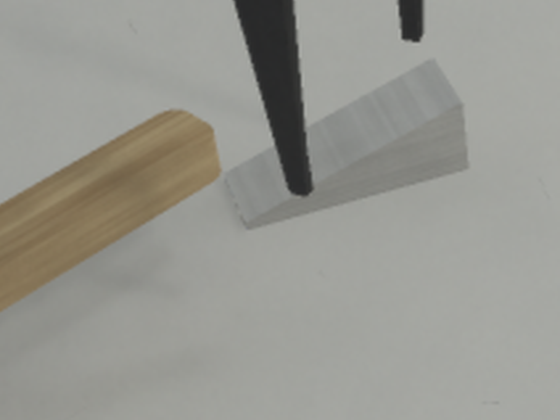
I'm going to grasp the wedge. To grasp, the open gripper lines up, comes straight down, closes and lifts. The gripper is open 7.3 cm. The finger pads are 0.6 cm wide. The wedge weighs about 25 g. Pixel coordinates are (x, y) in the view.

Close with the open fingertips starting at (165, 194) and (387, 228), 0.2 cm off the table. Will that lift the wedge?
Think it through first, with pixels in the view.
Way in: clear.
The fingers overlap it by 0.6 cm from their tips.
They meet a corner or a slope.
That's too steep for friction to hold.
Answer: No.
